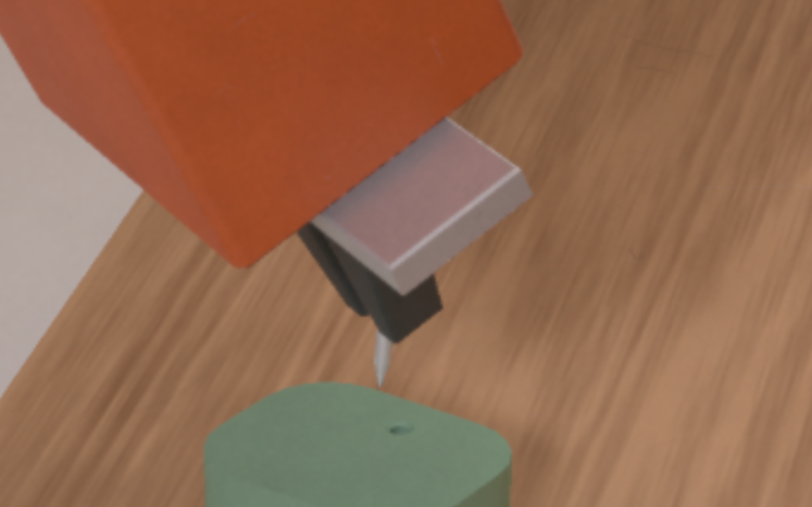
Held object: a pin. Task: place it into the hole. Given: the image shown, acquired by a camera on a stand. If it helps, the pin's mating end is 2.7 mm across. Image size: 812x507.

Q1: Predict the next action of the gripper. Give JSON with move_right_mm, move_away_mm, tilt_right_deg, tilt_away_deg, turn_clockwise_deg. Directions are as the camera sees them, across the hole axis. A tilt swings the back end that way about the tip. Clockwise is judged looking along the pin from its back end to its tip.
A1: {"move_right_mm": 3.2, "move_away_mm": 1.6, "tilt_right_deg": -6, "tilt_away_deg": -12, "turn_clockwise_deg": 0}
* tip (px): (380, 386)
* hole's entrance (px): (399, 427)
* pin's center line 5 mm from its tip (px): (382, 356)
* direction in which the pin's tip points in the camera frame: [-0.11, 0.96, 0.27]
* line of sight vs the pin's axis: 75°
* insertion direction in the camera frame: [-0.02, 0.88, 0.48]
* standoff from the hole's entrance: 8.4 mm
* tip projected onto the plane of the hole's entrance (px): (380, 432)
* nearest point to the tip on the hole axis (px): (399, 381)
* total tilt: 13°
